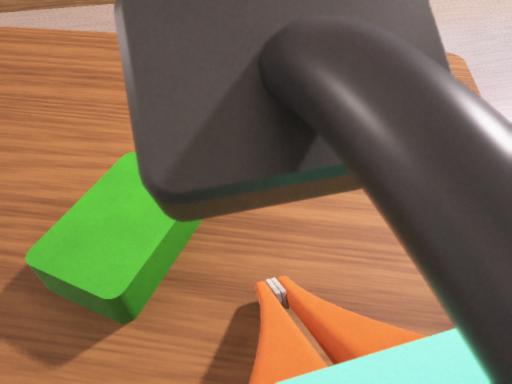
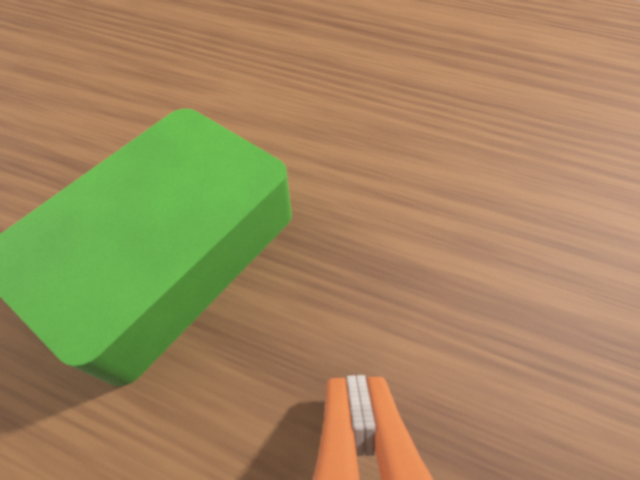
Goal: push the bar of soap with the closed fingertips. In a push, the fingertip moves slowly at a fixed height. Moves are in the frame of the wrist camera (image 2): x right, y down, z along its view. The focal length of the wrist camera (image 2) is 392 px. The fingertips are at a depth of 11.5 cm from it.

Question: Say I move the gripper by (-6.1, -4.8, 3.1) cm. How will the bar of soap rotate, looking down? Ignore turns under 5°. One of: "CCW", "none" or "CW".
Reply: CCW

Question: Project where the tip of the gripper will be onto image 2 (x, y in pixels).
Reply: (182, 226)

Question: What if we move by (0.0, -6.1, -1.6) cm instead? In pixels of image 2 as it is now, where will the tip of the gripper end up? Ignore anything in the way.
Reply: (362, 168)

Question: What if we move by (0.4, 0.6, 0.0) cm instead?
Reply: (368, 408)
